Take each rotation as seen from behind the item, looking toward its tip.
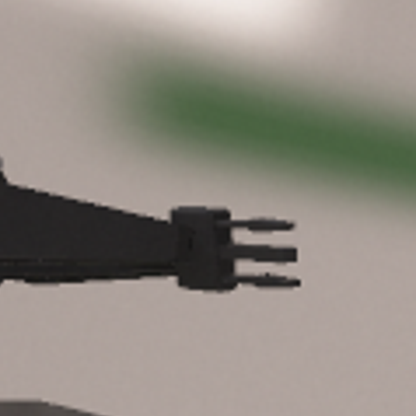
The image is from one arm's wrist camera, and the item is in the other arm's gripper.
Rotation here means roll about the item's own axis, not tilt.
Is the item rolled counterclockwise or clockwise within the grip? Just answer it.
clockwise
